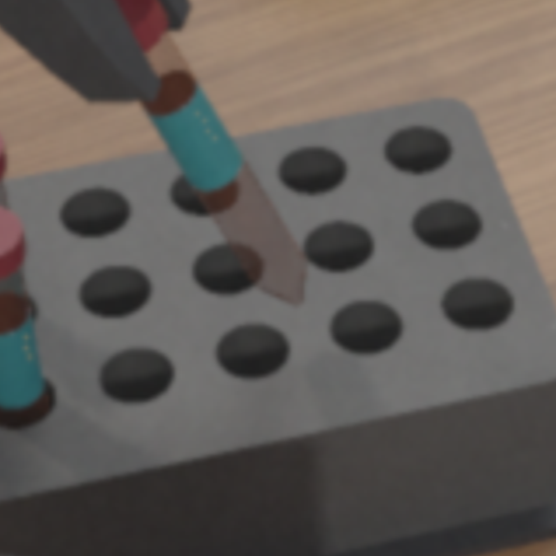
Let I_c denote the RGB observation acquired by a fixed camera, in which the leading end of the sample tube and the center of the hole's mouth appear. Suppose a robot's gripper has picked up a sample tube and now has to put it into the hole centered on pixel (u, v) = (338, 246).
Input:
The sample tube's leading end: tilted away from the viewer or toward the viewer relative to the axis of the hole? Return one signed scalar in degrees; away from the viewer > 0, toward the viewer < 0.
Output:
3
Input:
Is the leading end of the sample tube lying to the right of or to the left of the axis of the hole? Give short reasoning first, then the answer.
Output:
Leading end at [297, 300], hole at [338, 246]
Gap along the axis ≈ 10.6 mm
Pushed straight in, it lands at [300, 338]
Its miss has a component of 43.4 px to the left
Scale that way ≈ 5.35 px/mm
Offset = 43.4 / 5.35 = 8.1 mm
Final answer: Left
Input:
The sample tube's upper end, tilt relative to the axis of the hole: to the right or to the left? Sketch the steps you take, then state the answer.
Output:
Leading end at [297, 300]
50 mm back along its center line: [188, 123]
If it were straight, that would be at [284, 98]
The difference has a component of 97.4 px to the left
At about 6.04 px/mm, that's 97.4 / 6.04 = 16.1 mm
Its upper end leans asin(16.1 / 50) = 19° that way, so its leading end points to the right
Final answer: Left
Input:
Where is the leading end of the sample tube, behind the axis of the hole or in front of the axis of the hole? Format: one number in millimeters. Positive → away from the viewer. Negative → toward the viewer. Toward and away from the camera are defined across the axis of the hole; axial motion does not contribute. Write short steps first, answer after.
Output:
Leading end at [297, 300], hole at [338, 246]
Gap along the axis ≈ 10.6 mm
Pushed straight in, it lands at [300, 338]
Its miss has a component of 89.5 px toward the viewer
Scale that way ≈ 3.92 px/mm
Offset = 89.5 / 3.92 = 22.8 mm
Final answer: -22.8
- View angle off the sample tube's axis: 44 degrees
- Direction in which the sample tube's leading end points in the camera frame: [0.29, 0.61, 0.74]
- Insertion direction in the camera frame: [-0.03, 0.69, 0.72]
